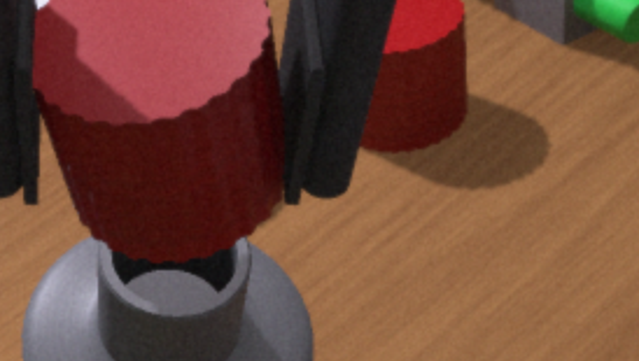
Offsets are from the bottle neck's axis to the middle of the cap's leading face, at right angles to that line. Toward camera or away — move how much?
3 mm toward the camera.

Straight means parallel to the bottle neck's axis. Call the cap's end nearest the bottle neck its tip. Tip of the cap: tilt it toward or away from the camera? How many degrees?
Away, 2°

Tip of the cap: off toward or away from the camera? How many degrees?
Toward, 2°

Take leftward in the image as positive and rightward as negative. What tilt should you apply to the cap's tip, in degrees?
12°

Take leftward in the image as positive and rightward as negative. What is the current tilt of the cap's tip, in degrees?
-12°
